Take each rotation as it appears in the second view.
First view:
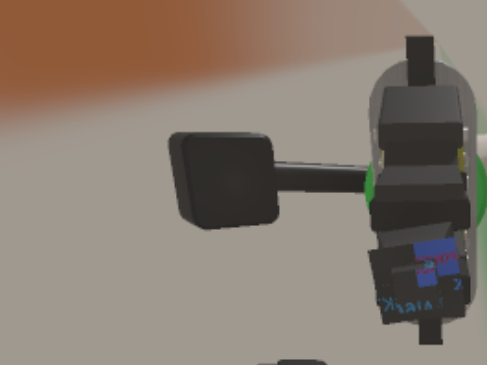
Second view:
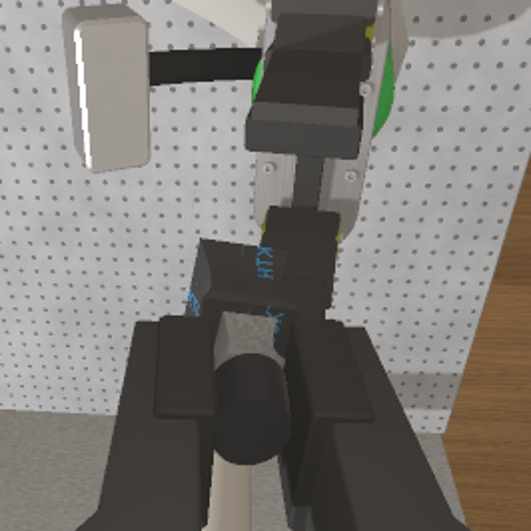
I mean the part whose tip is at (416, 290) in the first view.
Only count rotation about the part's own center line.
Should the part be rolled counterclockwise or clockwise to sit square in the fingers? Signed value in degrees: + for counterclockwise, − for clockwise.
7.4
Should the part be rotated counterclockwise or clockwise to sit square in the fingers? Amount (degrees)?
7.4° counterclockwise
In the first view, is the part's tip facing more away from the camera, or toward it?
toward
